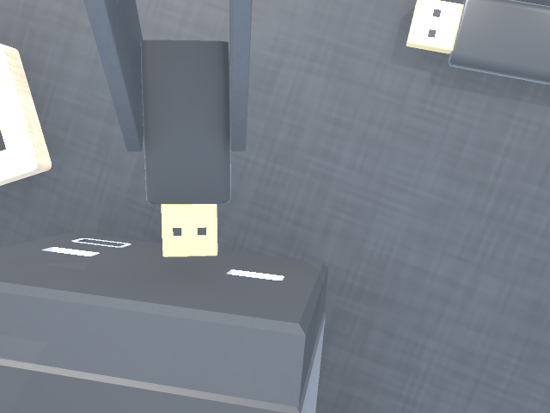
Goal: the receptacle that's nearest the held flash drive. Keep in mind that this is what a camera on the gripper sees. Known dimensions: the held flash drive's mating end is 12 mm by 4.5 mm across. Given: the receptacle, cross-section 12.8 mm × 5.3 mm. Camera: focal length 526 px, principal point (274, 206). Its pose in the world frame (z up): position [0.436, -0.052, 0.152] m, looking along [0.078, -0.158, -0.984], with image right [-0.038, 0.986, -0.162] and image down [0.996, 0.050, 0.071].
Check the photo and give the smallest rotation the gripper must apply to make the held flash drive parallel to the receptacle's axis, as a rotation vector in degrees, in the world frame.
[0, -6, -4]
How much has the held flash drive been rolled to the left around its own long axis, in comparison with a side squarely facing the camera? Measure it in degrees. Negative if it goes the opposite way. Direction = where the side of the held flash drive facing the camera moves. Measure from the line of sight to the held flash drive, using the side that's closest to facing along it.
4
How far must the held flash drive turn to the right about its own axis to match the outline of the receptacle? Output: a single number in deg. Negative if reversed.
-15
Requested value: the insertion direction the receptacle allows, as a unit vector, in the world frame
[1.00, -0.05, 0.00]
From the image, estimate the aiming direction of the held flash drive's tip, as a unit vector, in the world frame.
[0.99, 0.02, -0.10]
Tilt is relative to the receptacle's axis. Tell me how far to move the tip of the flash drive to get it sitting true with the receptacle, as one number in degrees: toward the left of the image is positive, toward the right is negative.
5°
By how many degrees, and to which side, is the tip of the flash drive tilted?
5° to the right
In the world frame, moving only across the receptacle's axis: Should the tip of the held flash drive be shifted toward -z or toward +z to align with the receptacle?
-z
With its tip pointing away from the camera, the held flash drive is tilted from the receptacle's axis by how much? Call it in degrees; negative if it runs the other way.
5
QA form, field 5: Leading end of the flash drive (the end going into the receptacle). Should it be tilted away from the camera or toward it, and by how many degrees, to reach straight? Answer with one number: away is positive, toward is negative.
-5°
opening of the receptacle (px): (255, 275)
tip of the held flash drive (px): (190, 254)
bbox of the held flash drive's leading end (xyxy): [162, 251, 217, 257]
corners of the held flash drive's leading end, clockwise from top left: (164, 252), (217, 251), (217, 256), (162, 257)
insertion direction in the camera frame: [-0.09, 0.99, 0.09]
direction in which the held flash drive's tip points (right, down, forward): [0.00, 0.98, 0.17]
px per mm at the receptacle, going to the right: 4.4
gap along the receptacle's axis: 4 mm
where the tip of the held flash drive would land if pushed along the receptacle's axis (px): (189, 269)
